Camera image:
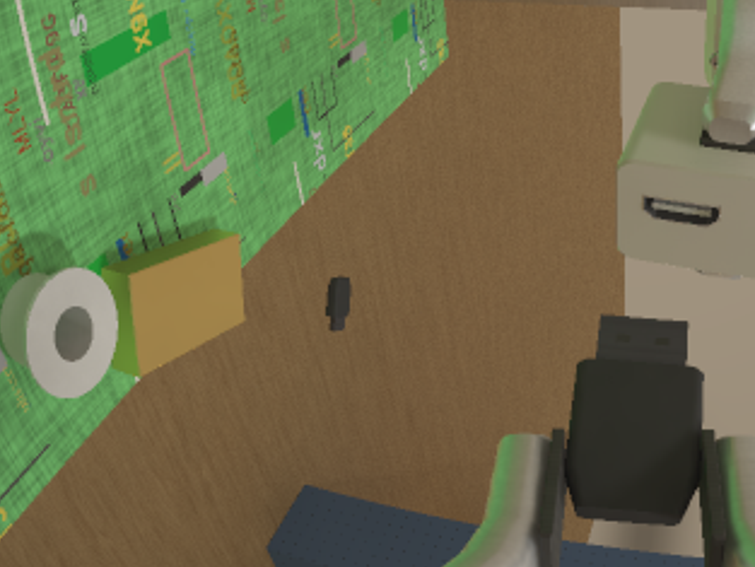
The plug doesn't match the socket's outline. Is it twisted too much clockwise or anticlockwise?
clockwise
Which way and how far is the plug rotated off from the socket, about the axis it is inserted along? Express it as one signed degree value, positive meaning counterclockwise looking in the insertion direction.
-4°
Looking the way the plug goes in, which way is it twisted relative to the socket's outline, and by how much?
Clockwise, 4°
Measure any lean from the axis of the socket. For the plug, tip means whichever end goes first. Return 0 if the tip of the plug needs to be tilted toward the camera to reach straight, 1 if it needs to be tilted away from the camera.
1
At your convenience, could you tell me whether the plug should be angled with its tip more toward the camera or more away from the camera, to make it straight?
Away
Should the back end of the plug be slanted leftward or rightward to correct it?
It should be slanted leftward.
